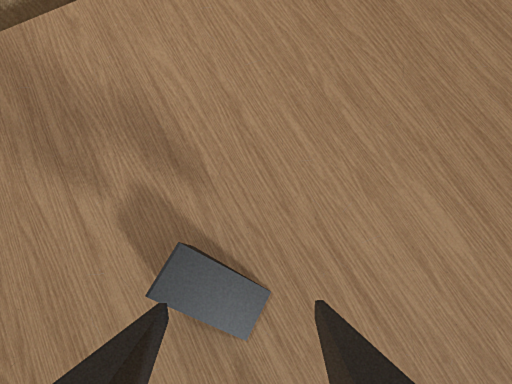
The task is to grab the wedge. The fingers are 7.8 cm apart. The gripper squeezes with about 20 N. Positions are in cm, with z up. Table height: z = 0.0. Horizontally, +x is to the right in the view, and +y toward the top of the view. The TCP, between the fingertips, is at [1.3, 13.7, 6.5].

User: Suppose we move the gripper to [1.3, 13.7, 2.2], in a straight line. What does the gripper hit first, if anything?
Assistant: The wedge

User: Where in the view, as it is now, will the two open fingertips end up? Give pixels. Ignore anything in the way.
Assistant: [188, 300] and [302, 298]
